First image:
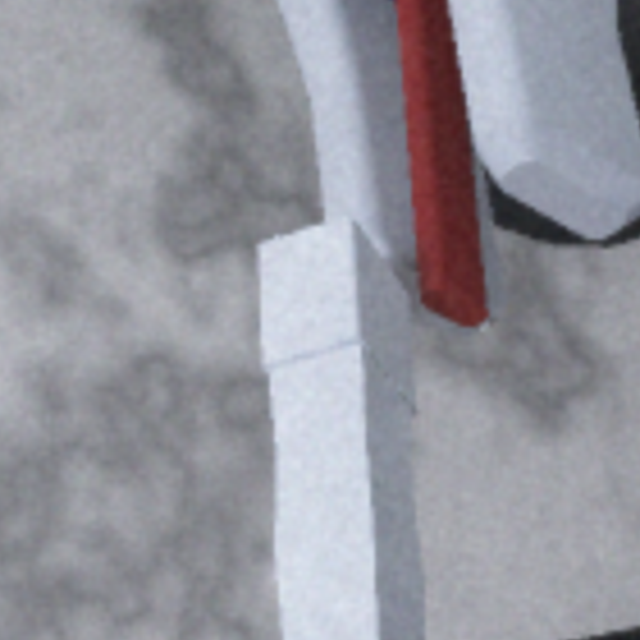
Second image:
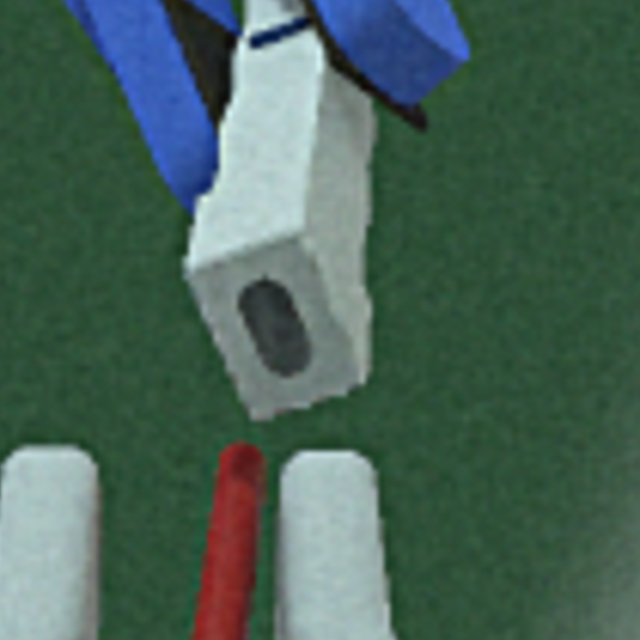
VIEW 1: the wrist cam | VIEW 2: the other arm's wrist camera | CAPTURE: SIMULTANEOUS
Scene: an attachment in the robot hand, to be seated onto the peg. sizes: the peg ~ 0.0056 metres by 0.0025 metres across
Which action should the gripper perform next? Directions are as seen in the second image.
Twist the attachment 24° counterclockwise, as seen from its tail end. Shift the attachment 0.7 mm left and 9.8 mm away from the camera. Then guide it straight on.
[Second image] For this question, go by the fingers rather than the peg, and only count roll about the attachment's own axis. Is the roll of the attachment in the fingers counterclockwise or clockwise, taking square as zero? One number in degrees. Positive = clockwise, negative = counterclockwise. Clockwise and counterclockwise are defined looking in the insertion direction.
-22
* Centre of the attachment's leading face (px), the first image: (334, 267)
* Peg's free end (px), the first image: (454, 308)
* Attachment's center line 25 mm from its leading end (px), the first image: (352, 600)
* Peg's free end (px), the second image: (241, 487)
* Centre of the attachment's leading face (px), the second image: (276, 328)
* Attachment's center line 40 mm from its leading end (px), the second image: (308, 72)
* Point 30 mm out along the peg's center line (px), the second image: (271, 267)
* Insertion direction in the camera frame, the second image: [0.01, 0.44, -0.90]
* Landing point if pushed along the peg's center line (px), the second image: (275, 329)
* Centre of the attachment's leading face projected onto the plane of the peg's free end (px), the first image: (334, 265)
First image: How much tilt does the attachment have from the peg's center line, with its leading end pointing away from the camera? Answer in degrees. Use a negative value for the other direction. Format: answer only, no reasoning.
0
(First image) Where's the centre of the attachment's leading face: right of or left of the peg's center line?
Left
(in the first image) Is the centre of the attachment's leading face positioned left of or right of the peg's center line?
Left
